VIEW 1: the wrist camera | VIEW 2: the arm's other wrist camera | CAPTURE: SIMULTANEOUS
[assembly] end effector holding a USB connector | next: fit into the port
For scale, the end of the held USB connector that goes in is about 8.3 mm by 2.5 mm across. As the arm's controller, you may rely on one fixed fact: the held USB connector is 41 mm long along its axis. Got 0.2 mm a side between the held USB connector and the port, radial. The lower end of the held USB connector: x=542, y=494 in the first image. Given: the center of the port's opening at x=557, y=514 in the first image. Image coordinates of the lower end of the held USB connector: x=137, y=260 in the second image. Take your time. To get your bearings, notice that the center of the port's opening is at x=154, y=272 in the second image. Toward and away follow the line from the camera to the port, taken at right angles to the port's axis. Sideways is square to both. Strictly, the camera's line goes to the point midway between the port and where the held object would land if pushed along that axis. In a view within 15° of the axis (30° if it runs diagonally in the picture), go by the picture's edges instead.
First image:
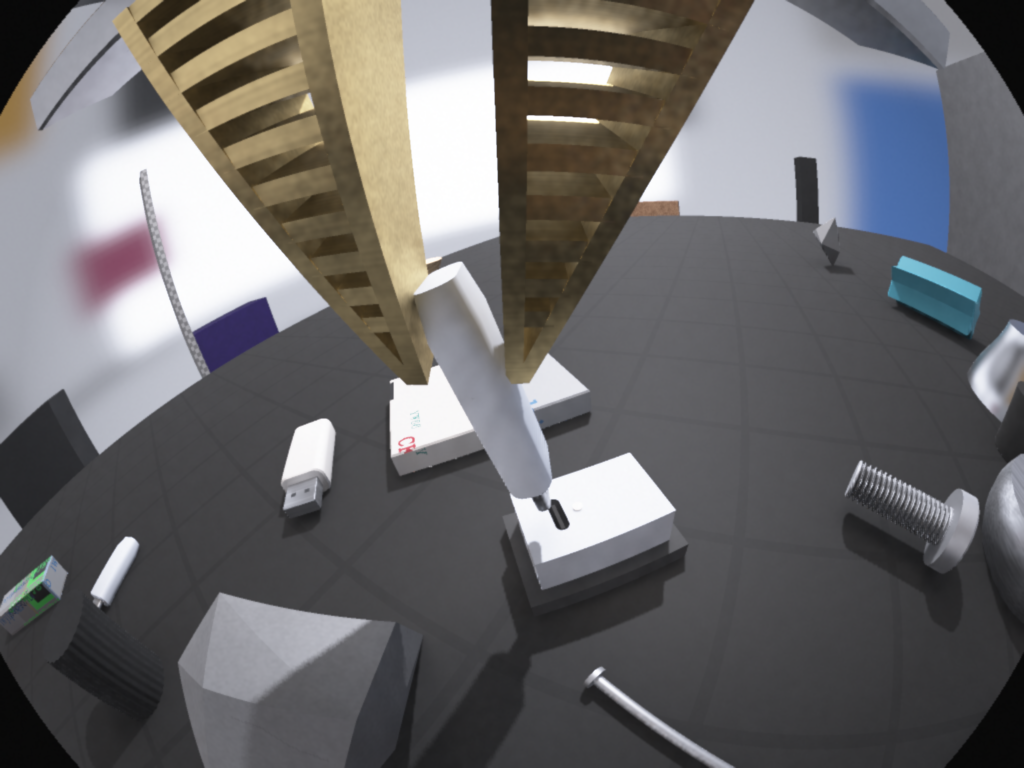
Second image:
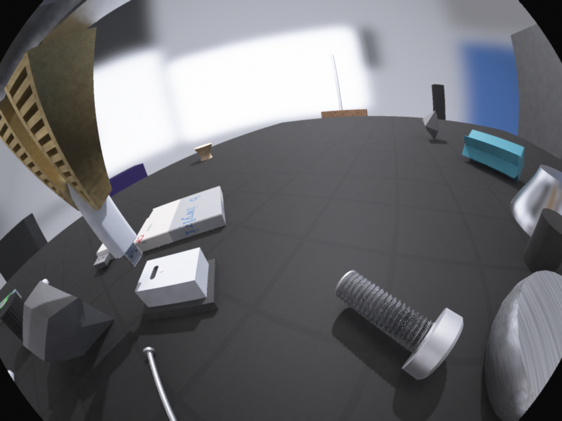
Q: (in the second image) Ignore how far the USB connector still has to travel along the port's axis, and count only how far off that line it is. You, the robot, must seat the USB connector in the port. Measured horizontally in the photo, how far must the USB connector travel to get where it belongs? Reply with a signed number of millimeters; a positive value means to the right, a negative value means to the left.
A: +2.9 mm

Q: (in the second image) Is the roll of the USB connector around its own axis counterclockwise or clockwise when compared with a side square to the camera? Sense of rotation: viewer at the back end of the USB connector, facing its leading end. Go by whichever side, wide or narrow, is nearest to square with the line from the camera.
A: Counterclockwise

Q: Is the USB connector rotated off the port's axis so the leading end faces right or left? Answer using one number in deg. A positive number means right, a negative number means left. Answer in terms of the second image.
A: 8

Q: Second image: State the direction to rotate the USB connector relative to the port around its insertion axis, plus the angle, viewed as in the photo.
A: counterclockwise, 13°
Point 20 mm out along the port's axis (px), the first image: x=545, y=436
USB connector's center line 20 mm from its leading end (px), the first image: x=501, y=409
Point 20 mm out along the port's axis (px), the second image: x=129, y=233
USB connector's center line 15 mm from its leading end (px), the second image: x=114, y=231
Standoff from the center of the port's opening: 8.8 mm
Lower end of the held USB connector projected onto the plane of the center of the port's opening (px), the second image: x=148, y=275
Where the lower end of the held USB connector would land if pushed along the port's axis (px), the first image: x=548, y=523
